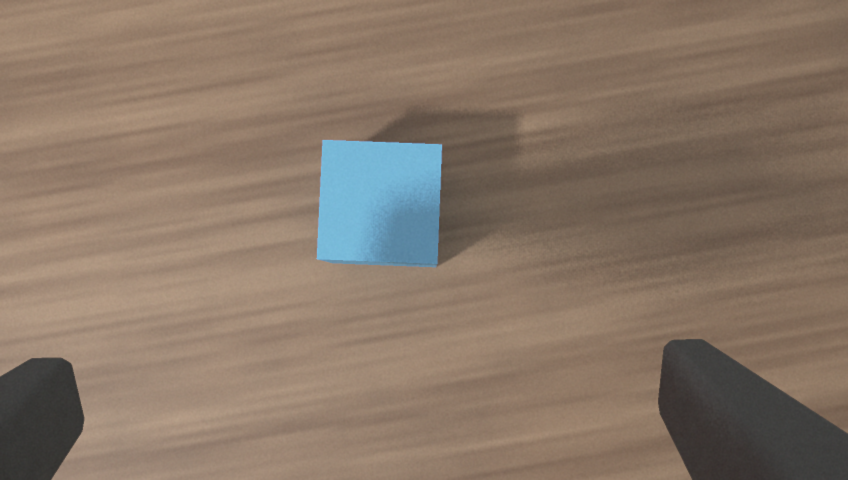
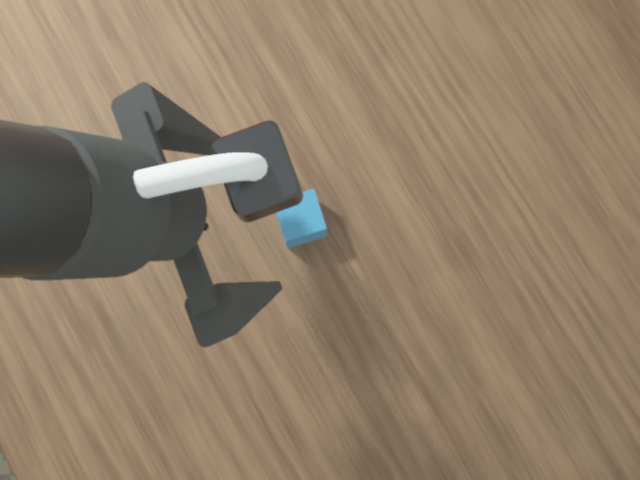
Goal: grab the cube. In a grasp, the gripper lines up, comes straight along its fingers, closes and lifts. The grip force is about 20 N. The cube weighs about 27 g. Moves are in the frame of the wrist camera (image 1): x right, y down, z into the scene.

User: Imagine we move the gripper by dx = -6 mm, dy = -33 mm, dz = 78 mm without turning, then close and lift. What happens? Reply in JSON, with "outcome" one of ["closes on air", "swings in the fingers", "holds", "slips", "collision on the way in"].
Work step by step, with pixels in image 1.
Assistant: Open fingertips: (194, 212) and (546, 201)
Their height above the table: 21 mm
Way in: clear.
The fingers overlap it by 15 mm from their tips.
Width at the pads: 31 mm
Once gripped, the pads press on it head-on.
Weight: about 27 g
Center of mass: (383, 208)
The pads can hold that.
Answer: {"outcome": "holds"}
